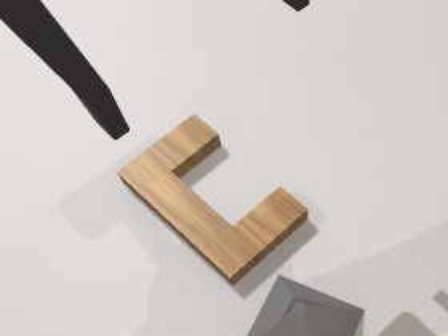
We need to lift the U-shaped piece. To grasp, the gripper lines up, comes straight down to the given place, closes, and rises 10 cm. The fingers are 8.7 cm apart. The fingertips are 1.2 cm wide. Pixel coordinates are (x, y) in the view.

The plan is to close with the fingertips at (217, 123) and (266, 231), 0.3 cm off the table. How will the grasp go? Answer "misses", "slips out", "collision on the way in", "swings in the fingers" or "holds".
collision on the way in
